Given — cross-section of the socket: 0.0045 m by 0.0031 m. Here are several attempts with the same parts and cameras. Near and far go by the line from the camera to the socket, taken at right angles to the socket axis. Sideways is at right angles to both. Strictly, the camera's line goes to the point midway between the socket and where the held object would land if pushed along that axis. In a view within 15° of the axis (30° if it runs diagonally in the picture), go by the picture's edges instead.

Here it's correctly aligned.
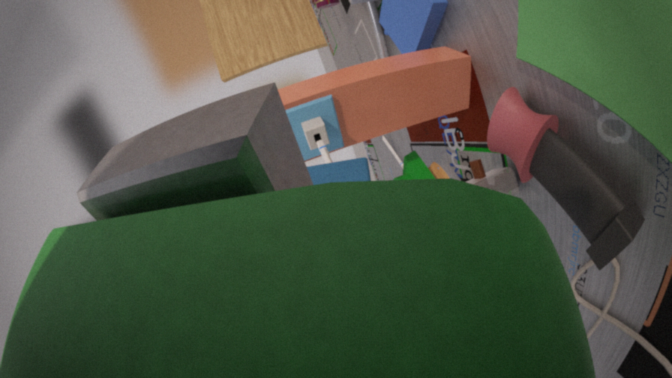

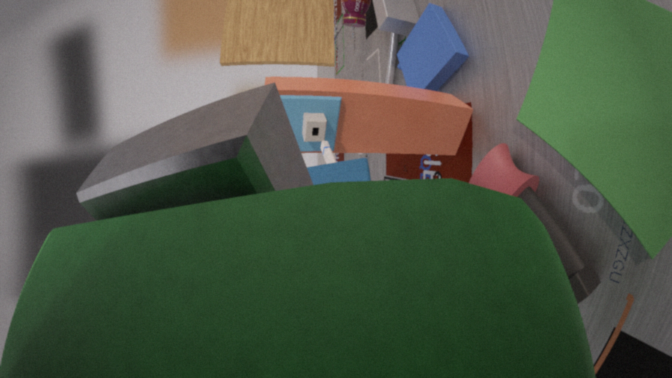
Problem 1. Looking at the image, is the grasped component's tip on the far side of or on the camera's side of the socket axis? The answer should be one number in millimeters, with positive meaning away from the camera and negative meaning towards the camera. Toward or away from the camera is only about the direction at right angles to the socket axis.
3
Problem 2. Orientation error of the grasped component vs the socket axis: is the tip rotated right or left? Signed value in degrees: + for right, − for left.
-0.9
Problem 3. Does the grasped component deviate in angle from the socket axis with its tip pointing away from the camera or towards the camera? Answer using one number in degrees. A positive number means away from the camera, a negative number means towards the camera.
-0.2
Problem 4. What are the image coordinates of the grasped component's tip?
x=324, y=144
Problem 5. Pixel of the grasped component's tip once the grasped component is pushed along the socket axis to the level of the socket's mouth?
x=321, y=136
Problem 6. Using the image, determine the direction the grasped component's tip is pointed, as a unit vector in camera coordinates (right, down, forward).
[-0.21, -0.64, 0.74]
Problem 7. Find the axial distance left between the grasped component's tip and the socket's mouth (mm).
8 mm

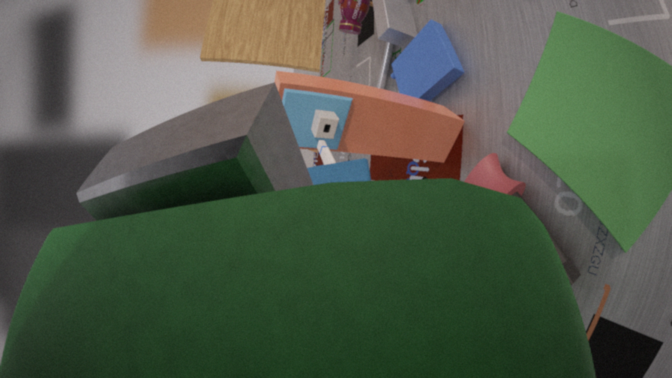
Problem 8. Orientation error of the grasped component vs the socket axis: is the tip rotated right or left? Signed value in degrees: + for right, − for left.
0.2
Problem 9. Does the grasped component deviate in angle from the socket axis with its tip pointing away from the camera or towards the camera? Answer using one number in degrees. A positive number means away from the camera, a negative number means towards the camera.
0.1
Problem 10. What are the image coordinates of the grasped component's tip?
x=320, y=144
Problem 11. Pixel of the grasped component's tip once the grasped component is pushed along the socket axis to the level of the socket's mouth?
x=315, y=133
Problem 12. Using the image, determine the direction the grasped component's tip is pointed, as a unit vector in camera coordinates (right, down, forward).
[-0.26, -0.64, 0.73]
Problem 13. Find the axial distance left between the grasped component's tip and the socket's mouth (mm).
11 mm

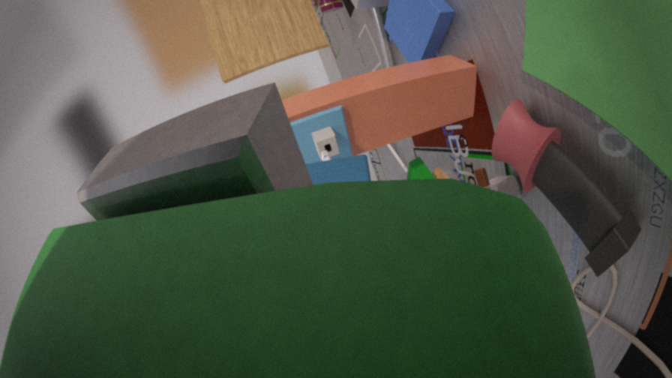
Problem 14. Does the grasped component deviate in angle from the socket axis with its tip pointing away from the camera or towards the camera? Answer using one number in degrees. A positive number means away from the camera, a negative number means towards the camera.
7.8
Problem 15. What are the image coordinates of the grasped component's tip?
x=324, y=154
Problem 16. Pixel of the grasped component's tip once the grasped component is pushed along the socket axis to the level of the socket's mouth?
x=322, y=149
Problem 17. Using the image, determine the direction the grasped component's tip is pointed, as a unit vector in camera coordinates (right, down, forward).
[-0.22, -0.54, 0.81]
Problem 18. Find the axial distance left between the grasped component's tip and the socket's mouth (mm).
4 mm

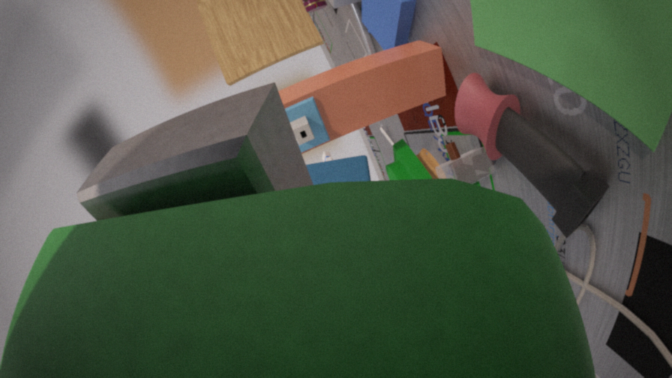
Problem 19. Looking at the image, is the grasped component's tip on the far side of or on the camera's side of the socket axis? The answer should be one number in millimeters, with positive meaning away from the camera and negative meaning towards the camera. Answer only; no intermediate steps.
0
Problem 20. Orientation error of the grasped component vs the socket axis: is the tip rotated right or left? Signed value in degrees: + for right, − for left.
0.7
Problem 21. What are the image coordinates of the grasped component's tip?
x=325, y=155
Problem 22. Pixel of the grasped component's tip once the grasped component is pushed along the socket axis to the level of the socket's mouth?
x=313, y=129
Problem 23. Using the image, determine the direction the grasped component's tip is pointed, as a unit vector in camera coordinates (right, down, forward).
[-0.20, -0.54, 0.82]
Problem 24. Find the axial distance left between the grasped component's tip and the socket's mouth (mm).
27 mm
